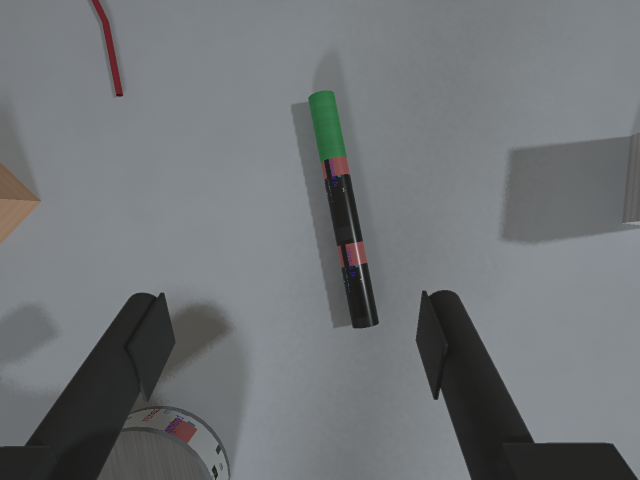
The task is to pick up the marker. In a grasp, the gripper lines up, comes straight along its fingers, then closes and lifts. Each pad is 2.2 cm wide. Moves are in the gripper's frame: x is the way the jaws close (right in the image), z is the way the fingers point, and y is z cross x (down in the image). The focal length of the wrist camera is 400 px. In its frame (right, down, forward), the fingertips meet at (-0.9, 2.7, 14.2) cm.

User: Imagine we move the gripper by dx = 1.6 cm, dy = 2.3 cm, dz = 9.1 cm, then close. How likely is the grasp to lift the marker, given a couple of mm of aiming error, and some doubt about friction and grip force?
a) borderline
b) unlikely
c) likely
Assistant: c

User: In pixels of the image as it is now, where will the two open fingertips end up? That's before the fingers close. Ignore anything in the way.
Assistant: (256, 248) and (407, 247)

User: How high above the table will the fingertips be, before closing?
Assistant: 1.4 cm

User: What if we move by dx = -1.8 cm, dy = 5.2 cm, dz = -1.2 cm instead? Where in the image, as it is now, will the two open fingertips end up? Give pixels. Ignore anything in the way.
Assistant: (139, 444) and (365, 442)
